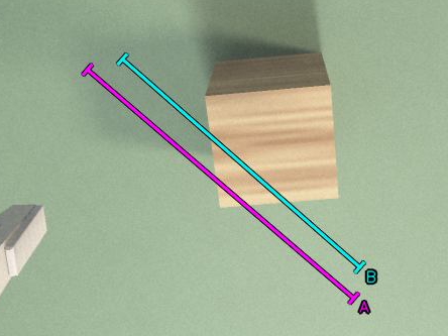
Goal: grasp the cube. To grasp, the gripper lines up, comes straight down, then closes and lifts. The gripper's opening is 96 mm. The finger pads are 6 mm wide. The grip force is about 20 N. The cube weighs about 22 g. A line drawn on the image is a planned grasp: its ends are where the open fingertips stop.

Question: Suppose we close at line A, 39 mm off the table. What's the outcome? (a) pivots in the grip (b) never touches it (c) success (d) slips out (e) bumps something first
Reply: b
